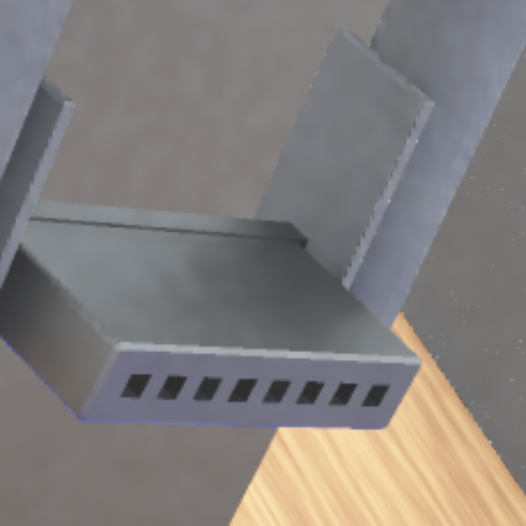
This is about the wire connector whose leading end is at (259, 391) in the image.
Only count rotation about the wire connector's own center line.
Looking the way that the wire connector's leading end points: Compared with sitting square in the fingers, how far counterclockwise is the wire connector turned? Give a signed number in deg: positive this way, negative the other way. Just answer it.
+5.7
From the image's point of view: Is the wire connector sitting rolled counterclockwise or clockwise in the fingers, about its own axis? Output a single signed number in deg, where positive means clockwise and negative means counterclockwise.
+5.7
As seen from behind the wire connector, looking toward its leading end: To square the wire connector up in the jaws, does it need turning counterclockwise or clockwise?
clockwise
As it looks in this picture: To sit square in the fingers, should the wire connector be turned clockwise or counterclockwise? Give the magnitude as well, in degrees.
counterclockwise, 5.7 degrees
